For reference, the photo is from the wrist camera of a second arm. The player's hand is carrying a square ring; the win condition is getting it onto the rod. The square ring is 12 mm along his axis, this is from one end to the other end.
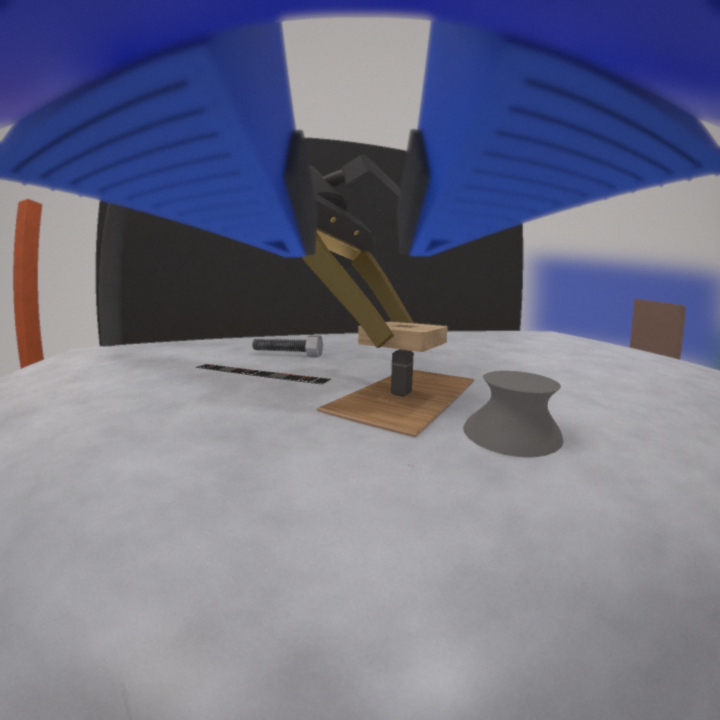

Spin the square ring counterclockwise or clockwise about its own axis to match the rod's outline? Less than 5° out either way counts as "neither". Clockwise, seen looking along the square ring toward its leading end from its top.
neither
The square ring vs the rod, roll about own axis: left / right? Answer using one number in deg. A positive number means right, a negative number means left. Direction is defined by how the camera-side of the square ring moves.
0
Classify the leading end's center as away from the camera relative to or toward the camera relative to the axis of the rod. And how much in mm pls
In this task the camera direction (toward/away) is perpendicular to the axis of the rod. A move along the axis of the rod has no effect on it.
Hard to tell from this view: somewhere between 8.0 mm toward and 9.0 mm away. A closer look or another angle would help.
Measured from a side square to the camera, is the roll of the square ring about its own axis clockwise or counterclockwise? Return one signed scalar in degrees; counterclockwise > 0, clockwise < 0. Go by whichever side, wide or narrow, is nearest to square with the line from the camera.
-25
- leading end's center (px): (404, 343)
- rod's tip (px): (403, 350)
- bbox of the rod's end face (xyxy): [395, 348, 410, 351]
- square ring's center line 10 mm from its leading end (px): (404, 329)
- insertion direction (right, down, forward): [-0.01, 0.98, 0.21]
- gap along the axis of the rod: 5.3 mm
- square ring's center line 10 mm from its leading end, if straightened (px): (404, 329)
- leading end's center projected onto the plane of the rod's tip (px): (404, 350)
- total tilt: 0°
